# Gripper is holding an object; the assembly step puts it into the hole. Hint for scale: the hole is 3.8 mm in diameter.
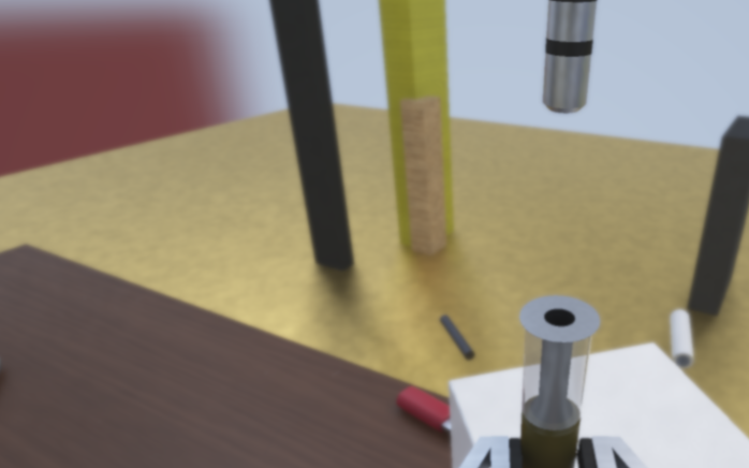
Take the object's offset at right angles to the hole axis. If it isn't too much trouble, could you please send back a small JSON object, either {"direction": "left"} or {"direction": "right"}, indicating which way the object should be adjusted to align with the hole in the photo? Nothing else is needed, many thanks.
{"direction": "right"}
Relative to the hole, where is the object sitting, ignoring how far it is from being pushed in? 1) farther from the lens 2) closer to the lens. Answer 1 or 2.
2
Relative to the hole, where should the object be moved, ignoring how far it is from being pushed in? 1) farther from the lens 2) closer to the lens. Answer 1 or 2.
1
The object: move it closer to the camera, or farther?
Farther
